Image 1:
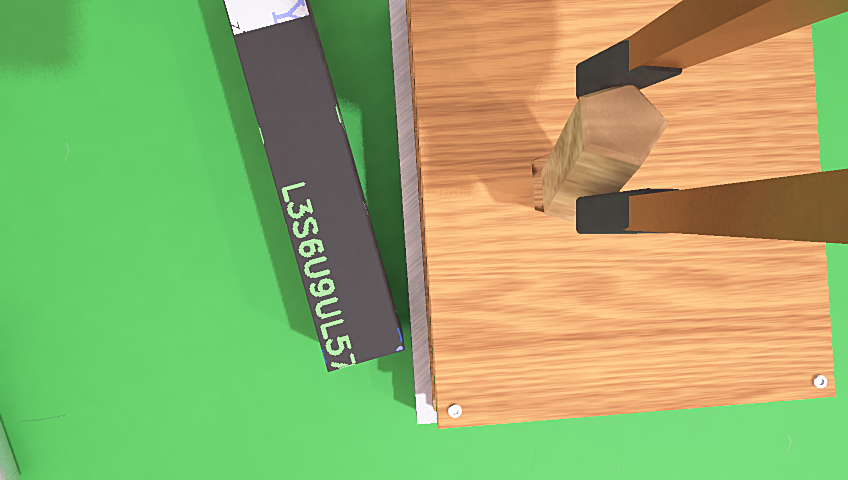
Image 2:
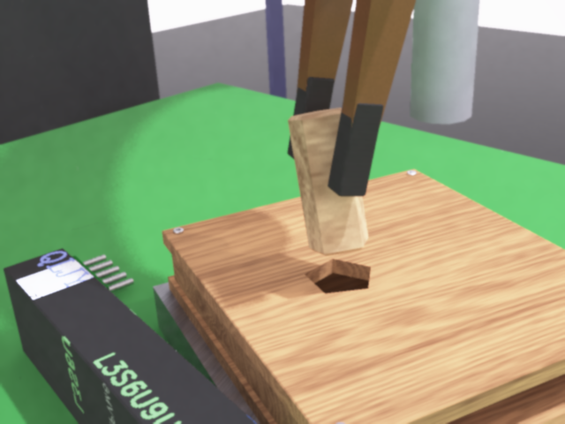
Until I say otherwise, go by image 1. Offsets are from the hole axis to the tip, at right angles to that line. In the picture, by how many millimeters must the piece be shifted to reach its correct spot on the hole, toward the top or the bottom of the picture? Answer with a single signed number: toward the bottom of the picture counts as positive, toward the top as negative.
-4.2 mm

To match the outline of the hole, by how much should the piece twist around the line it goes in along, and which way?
Anticlockwise, 4°.

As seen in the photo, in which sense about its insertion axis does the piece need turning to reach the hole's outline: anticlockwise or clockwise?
anticlockwise

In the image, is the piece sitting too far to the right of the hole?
No

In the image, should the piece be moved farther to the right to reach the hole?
Yes

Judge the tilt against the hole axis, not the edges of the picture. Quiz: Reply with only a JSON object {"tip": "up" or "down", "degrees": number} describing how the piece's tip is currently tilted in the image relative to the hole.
{"tip": "down", "degrees": 17}

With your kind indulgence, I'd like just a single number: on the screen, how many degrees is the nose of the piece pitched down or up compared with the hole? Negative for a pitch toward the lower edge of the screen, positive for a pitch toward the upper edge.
-17°
